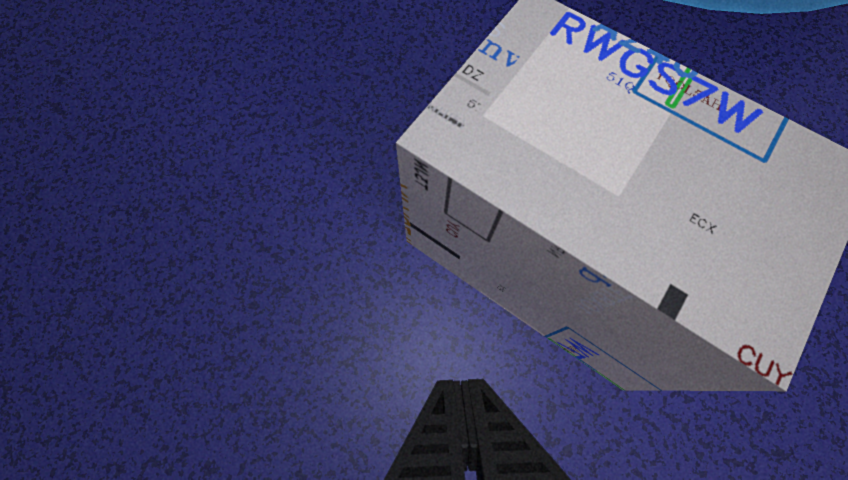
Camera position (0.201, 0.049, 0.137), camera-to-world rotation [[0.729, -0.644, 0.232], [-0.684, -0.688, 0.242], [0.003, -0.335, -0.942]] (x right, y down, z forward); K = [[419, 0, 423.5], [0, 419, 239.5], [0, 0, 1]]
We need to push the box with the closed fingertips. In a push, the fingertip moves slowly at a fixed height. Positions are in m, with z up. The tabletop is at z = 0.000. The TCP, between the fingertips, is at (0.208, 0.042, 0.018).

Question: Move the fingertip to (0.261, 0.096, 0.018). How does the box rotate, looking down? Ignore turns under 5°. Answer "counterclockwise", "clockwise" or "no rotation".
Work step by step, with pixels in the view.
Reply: The push goes from (460, 392) to (457, 146).
In the view, it goes mostly up.
The center of mass is at (581, 212). Projected to the push's height, it's at (566, 229).
The push's line passes left of the center of mass.
Pushing up, left of the center of mass, turns it clockwise.
Answer: clockwise
